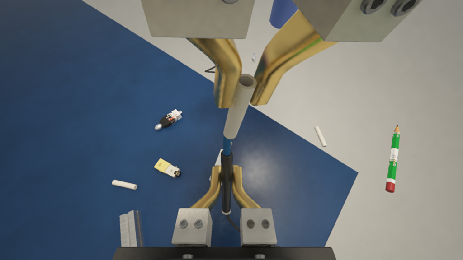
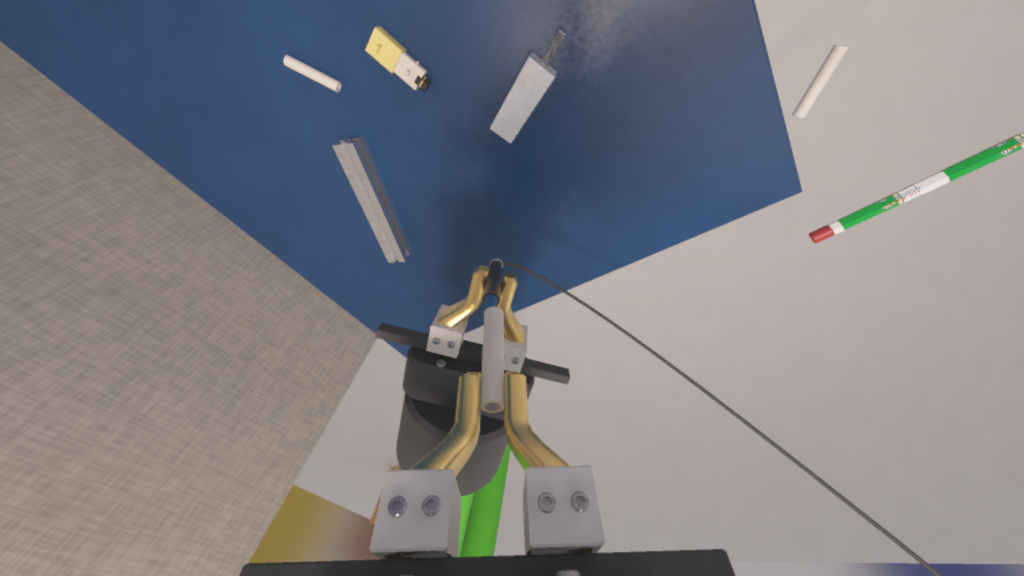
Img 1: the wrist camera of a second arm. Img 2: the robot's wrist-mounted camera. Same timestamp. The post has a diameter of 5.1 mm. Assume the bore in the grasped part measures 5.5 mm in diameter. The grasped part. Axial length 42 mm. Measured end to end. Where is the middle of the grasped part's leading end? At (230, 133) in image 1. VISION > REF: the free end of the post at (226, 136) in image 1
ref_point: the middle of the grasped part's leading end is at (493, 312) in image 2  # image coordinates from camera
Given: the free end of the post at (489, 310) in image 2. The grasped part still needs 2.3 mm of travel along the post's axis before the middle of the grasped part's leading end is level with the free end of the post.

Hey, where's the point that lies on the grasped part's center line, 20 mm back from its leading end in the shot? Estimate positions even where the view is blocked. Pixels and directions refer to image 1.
(235, 114)
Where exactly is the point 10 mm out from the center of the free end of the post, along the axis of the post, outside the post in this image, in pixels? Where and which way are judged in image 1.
(227, 122)
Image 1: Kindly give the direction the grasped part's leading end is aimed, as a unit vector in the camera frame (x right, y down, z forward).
[-0.15, 0.48, 0.86]
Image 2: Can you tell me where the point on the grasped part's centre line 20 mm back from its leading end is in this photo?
(493, 352)
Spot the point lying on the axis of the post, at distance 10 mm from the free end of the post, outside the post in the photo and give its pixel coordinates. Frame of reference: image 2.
(488, 319)
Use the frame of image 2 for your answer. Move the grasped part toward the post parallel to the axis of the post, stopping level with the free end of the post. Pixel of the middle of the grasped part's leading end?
(494, 310)
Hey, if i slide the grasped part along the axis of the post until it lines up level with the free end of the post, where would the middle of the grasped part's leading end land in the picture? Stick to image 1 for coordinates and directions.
(229, 136)
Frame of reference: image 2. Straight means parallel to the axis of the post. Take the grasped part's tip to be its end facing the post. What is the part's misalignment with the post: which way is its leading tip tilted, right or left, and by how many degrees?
Left, 4 degrees
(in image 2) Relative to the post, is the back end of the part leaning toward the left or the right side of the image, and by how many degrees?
Toward the right side, 4 degrees
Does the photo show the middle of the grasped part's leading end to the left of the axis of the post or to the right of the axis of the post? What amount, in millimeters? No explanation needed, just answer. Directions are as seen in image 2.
1.8 mm right
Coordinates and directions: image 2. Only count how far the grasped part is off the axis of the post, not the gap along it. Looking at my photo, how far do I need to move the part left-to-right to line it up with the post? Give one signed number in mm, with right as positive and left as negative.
-1.8 mm
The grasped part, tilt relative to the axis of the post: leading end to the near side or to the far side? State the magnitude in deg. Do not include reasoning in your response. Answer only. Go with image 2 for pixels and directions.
26° to the near side
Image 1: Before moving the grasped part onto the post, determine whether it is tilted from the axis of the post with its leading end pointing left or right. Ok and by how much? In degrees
7° left
